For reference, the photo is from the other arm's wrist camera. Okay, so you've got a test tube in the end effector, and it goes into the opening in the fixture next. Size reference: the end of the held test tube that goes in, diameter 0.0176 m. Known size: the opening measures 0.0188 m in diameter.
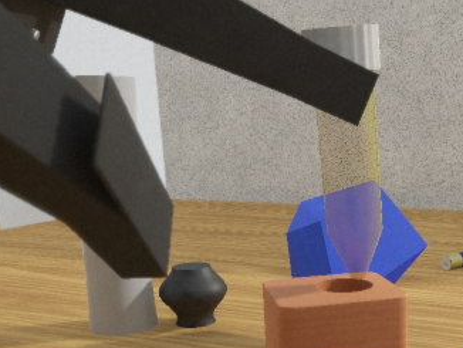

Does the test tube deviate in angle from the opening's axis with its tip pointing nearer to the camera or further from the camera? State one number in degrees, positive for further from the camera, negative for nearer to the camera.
6.0

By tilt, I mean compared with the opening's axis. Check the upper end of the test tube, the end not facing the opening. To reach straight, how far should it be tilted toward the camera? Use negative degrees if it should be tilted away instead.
-6.0°

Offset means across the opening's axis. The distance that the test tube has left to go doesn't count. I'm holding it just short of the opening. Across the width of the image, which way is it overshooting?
To the right.

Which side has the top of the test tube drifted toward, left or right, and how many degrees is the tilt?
Left, 3.4°

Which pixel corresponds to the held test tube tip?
(358, 277)

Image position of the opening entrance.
(344, 285)

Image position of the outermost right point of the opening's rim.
(373, 284)

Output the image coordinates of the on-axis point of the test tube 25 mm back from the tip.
(352, 202)

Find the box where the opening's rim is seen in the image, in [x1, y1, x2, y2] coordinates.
[315, 278, 373, 292]

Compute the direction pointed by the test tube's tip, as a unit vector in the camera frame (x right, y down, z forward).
[0.08, 0.93, 0.36]

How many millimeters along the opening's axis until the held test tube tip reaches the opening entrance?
1.6 mm

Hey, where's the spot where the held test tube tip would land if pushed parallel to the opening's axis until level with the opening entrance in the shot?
(358, 282)

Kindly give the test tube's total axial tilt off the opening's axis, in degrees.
6.9 deg

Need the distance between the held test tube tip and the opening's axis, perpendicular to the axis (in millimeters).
5.6 mm
